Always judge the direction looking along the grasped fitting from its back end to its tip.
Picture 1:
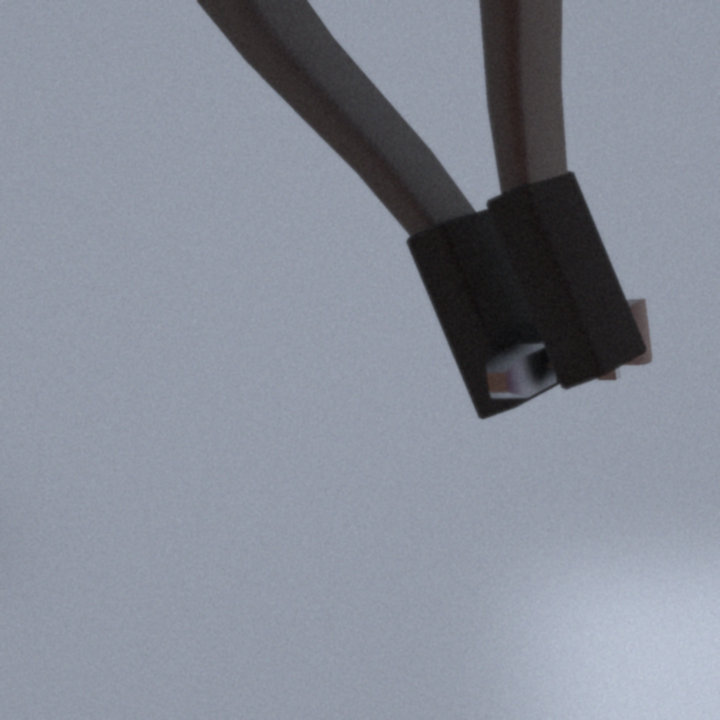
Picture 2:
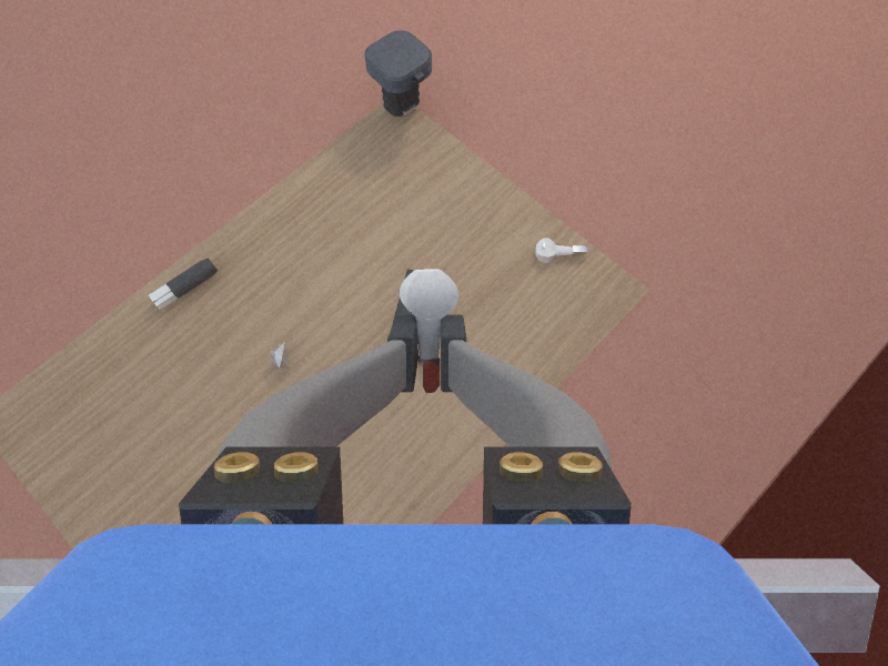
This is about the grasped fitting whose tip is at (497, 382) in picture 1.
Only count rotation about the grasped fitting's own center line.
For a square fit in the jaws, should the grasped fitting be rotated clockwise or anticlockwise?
Clockwise

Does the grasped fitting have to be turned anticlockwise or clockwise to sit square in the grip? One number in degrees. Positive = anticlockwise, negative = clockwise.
-17
